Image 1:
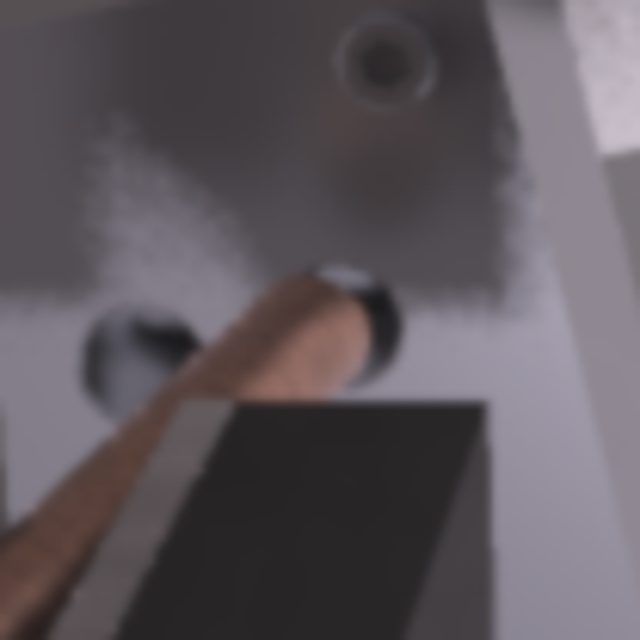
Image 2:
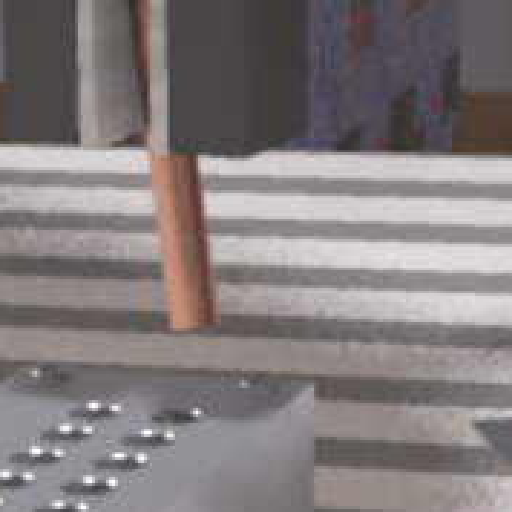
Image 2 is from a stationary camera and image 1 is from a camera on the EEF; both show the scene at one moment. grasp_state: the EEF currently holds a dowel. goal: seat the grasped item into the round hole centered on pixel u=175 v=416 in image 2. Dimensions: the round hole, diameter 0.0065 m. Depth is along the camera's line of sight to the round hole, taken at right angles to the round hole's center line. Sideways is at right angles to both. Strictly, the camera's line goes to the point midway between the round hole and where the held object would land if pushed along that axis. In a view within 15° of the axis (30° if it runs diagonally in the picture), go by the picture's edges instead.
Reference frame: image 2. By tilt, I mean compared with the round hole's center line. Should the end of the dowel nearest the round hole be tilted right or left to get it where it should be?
left

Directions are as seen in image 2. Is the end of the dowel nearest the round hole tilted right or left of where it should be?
right

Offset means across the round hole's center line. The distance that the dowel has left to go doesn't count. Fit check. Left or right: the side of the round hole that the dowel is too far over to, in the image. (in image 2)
Right

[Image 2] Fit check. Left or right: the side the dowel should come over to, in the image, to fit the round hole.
Left

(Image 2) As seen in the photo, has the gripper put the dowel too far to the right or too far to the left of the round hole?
It has put it too far to the right.

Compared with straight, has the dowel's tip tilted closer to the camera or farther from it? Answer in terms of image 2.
Closer to the camera.

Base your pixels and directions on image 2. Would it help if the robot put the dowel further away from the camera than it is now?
No

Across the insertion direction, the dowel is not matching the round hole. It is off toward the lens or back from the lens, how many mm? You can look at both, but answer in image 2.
Back from the lens, 3.1 mm.

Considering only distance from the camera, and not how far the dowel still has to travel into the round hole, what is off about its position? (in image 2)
It is too far from the camera
